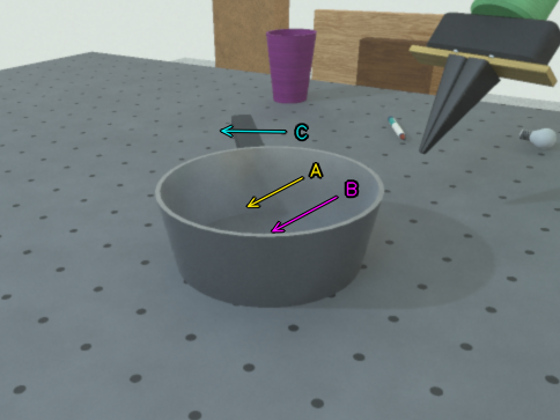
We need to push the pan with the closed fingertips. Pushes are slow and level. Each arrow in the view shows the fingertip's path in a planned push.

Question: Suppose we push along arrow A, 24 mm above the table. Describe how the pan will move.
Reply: It slides, and turns counterclockwise by about 15° (seen from above).
